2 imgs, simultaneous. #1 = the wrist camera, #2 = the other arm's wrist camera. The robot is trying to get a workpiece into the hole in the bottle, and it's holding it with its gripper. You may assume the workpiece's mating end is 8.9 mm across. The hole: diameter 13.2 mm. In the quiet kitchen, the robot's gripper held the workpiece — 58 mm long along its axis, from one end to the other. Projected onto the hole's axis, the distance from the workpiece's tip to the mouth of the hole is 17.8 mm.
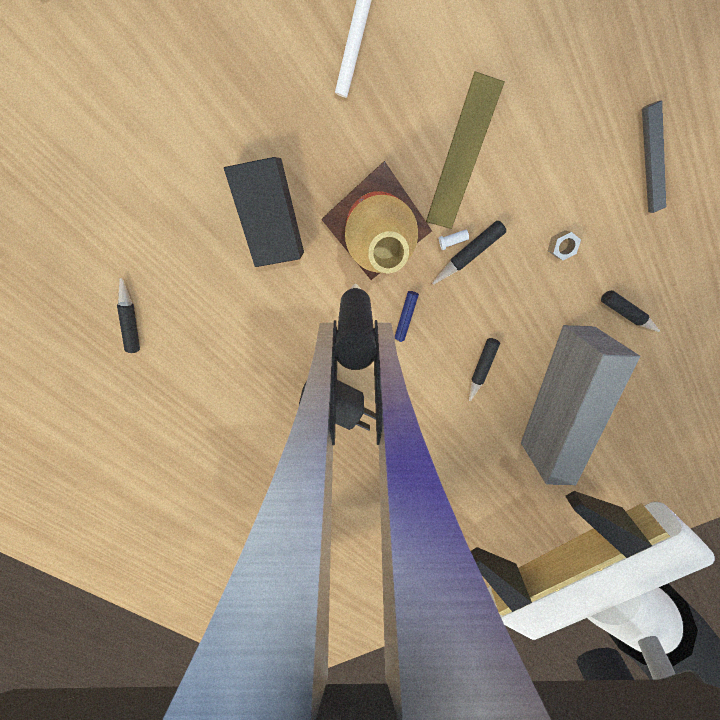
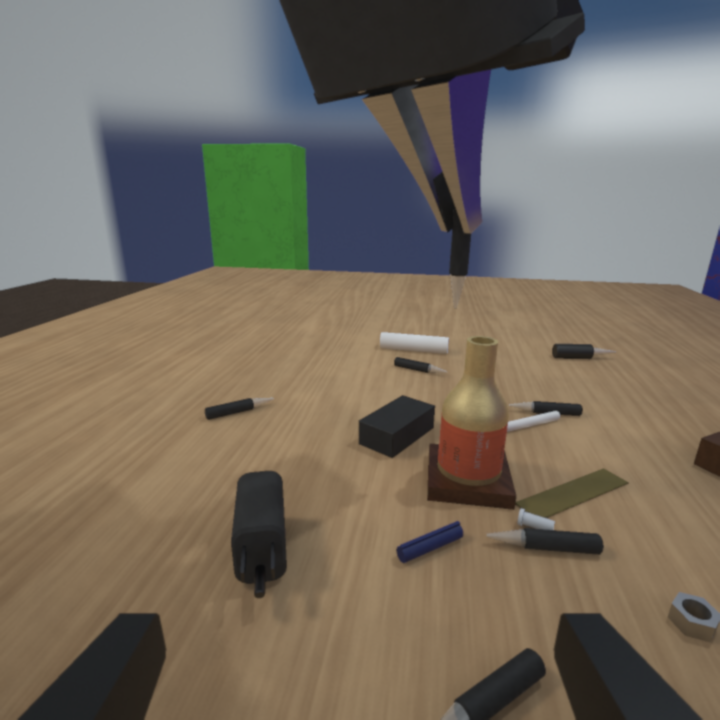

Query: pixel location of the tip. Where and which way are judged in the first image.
x=355, y=285

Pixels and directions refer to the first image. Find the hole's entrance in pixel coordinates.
x=388, y=252

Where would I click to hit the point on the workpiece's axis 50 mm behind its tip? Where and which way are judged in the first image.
x=355, y=340

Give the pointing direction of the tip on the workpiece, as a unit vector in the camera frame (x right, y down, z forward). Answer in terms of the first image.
[-0.01, -0.48, 0.88]

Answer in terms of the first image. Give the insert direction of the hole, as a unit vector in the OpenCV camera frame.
[-0.01, -0.48, 0.88]

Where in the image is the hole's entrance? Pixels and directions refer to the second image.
x=482, y=340

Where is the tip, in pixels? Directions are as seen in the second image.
x=455, y=308

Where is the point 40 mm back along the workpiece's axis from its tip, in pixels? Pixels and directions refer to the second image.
x=461, y=236

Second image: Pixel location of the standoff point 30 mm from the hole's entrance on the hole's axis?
x=488, y=289

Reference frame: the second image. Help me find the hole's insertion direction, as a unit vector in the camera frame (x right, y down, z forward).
[-0.01, 0.94, 0.35]

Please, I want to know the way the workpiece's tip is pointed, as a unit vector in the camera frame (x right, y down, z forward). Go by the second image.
[-0.01, 0.94, 0.35]

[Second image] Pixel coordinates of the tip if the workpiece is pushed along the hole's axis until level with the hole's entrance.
x=452, y=337

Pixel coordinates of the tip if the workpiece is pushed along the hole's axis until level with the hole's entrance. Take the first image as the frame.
x=355, y=274

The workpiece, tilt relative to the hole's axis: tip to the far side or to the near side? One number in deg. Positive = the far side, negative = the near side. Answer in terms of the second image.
0

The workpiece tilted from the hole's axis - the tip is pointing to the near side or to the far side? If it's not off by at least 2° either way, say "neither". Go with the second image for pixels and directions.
neither

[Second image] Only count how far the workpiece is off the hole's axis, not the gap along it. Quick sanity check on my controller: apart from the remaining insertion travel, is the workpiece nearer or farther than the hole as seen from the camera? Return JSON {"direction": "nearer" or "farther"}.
{"direction": "farther"}

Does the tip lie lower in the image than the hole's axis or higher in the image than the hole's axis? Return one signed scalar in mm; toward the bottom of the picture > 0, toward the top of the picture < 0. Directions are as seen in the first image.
9

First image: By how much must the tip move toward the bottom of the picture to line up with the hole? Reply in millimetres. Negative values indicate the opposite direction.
-9
